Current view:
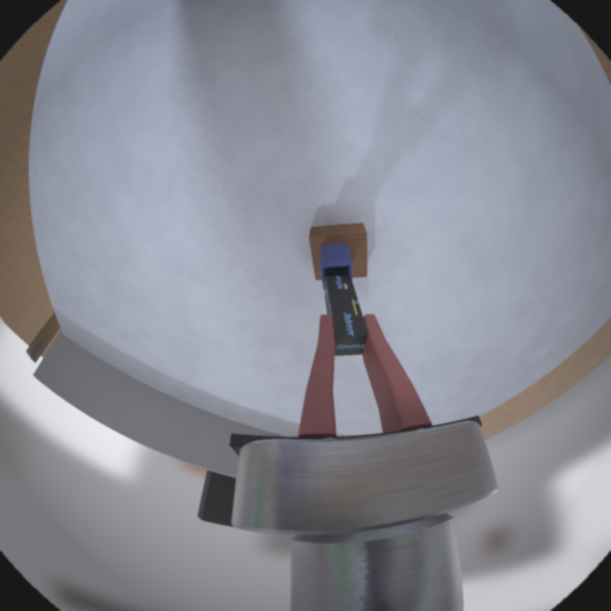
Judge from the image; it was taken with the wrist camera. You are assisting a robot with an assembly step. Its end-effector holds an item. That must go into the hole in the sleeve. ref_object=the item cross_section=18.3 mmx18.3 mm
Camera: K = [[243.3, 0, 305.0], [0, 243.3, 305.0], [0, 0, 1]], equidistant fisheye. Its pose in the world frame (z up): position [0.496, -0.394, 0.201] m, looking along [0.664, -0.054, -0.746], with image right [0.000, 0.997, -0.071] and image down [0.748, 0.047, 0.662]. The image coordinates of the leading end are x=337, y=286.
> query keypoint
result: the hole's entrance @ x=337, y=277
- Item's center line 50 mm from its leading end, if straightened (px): x=339, y=337
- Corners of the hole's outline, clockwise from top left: x=323, y=268, x=349, y=266, x=350, y=287, x=325, y=288
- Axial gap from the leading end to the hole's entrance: 0.47 cm
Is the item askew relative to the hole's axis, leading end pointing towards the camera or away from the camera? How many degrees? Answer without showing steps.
0 degrees
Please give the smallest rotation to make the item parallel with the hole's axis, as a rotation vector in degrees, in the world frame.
[6, 1, 0]
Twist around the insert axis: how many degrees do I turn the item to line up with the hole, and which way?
8°, counterclockwise
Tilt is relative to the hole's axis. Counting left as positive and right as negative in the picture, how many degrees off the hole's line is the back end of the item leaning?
-6°
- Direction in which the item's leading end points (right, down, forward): [-0.03, -0.65, 0.76]
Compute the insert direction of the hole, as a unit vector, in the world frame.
[0.00, 0.00, -1.00]
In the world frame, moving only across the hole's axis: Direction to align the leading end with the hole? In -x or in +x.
-x
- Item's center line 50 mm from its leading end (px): x=348, y=336
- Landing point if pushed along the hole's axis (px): x=337, y=282
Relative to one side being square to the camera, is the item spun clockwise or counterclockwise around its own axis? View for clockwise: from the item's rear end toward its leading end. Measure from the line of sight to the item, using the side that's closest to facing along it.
Clockwise
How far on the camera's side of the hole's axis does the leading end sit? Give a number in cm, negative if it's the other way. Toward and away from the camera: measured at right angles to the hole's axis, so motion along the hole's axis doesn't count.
-0.39
